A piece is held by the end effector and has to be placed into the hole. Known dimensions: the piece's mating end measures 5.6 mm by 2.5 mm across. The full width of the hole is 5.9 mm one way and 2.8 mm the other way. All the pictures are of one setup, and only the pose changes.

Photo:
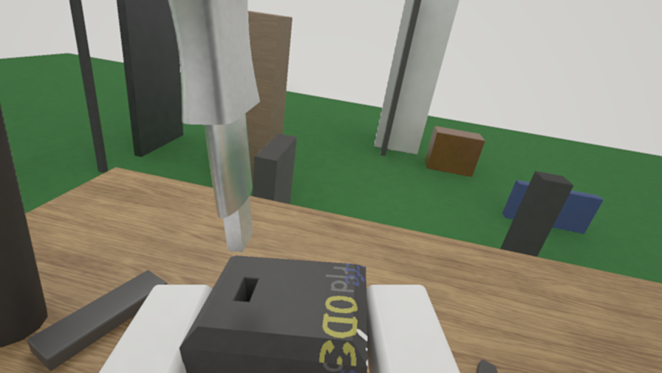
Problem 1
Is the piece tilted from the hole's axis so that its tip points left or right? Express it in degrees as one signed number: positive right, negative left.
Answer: 0
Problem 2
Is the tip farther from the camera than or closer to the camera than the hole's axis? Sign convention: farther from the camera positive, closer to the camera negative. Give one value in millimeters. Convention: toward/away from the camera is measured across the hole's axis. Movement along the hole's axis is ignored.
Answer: 0.0
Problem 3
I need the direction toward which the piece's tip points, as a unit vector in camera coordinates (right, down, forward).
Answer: [0.00, 0.90, 0.43]

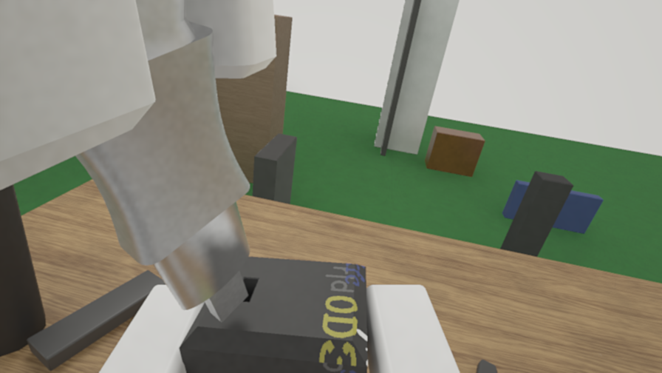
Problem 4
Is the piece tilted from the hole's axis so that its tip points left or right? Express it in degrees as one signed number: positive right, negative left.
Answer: 7
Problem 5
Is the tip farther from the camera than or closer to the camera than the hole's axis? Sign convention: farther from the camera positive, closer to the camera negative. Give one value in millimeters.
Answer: -6.0
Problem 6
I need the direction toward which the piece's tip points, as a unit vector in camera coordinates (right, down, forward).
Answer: [0.04, 0.73, 0.69]

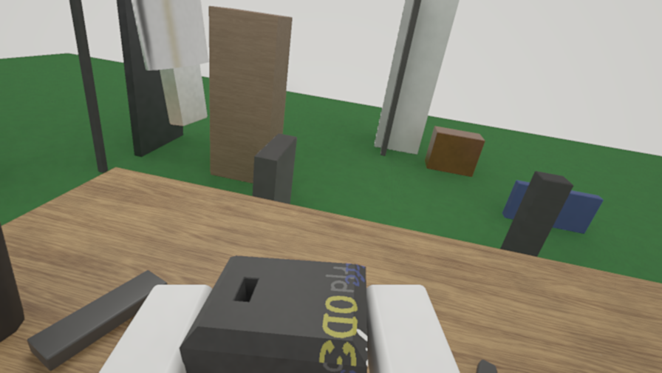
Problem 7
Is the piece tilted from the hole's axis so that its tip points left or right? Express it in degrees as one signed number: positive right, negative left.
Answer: 0
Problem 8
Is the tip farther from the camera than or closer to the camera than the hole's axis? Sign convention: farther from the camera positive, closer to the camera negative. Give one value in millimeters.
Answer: 7.2
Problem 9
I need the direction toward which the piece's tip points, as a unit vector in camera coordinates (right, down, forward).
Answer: [0.00, 0.90, 0.43]

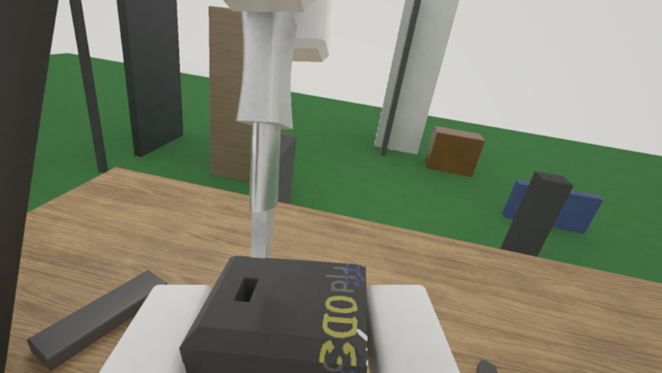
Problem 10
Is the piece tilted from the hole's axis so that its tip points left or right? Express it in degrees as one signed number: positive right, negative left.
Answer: -7
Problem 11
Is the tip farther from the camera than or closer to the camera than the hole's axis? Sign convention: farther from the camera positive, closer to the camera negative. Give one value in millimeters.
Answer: 0.6
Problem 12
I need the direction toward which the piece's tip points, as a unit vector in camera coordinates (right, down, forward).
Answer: [-0.05, 0.99, 0.09]

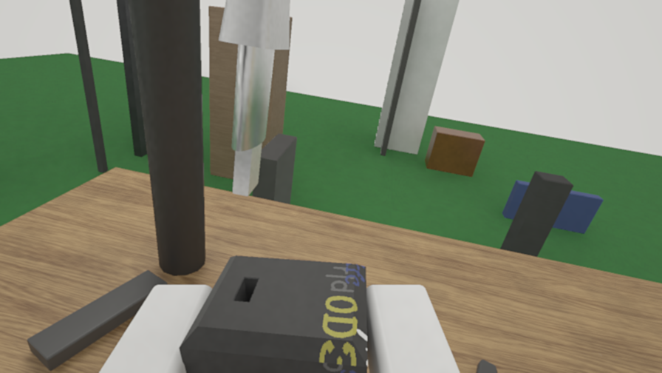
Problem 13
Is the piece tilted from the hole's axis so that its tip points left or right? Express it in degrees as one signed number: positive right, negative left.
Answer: -10
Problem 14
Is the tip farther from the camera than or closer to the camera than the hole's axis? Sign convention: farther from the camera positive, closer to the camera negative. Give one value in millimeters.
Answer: 2.6
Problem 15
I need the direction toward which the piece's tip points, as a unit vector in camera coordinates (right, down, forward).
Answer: [-0.16, 0.91, 0.38]

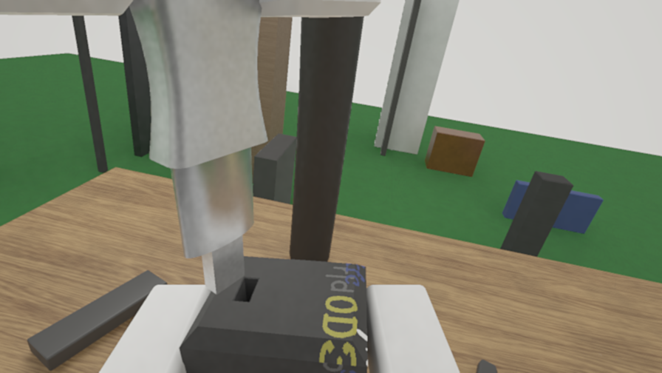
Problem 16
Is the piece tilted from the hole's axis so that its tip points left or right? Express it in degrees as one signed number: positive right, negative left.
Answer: -3
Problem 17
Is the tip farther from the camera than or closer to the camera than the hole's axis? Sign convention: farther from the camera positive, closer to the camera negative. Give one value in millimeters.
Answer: -5.1
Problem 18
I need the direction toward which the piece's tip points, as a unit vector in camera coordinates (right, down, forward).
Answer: [-0.05, 0.90, 0.43]

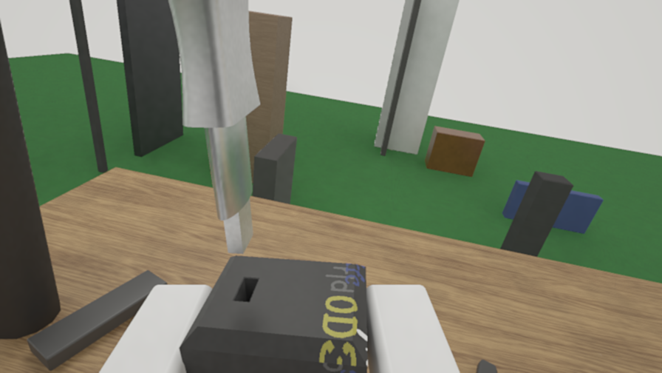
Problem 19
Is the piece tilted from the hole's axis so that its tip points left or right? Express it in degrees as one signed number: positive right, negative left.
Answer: 0
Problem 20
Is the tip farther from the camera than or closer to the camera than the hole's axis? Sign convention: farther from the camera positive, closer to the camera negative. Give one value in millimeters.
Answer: 0.0
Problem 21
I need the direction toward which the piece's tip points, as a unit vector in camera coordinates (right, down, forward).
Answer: [0.00, 0.90, 0.43]

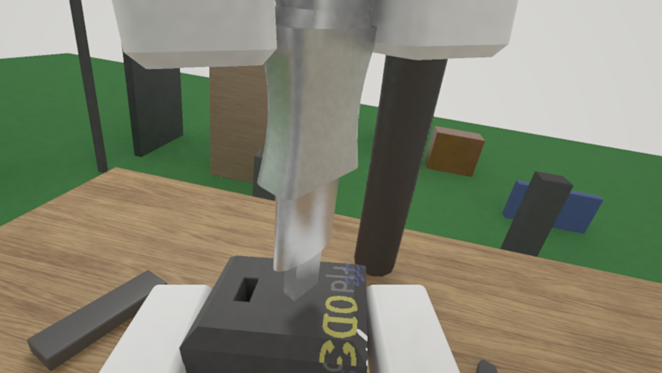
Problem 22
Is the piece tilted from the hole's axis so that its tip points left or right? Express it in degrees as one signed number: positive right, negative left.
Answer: -4
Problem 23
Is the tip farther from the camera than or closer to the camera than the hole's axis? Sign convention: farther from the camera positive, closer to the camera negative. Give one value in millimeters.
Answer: -4.9
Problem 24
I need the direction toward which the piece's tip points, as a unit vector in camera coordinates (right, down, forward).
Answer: [-0.09, 0.86, 0.51]
